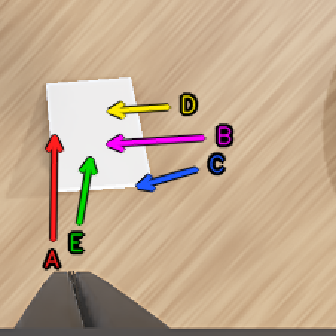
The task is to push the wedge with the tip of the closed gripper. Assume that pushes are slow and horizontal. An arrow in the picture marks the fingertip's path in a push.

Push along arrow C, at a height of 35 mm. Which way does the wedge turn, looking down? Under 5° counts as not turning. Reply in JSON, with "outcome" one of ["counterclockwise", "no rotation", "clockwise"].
{"outcome": "clockwise"}
